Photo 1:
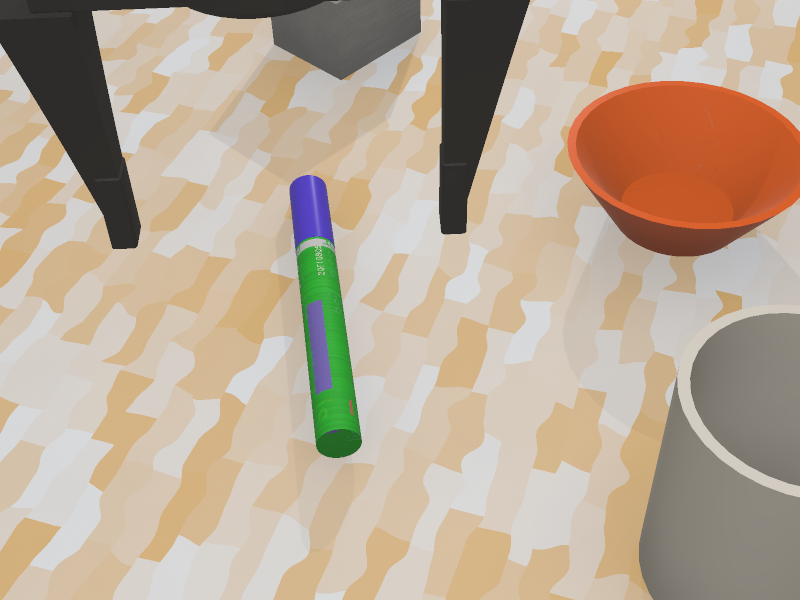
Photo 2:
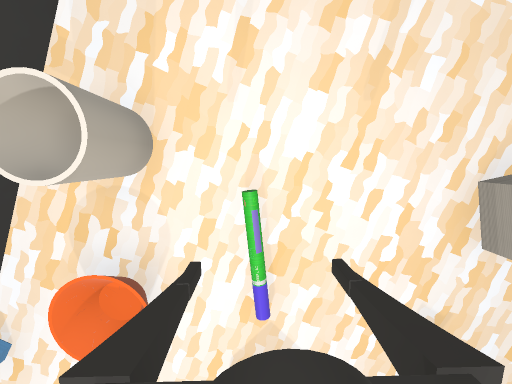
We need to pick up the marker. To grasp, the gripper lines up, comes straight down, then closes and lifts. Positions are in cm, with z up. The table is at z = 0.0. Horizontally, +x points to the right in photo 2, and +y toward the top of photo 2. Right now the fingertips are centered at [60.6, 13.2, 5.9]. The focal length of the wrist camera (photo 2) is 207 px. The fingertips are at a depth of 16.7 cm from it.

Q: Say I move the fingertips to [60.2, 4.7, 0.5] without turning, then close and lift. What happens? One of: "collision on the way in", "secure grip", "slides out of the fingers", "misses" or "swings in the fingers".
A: secure grip

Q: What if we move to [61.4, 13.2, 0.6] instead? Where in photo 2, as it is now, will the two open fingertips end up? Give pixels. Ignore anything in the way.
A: [220, 242] and [319, 240]

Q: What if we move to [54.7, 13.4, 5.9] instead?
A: [126, 267] and [258, 264]

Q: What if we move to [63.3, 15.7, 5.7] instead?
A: [234, 237] and [365, 235]

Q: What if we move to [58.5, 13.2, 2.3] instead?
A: [188, 249] and [295, 247]
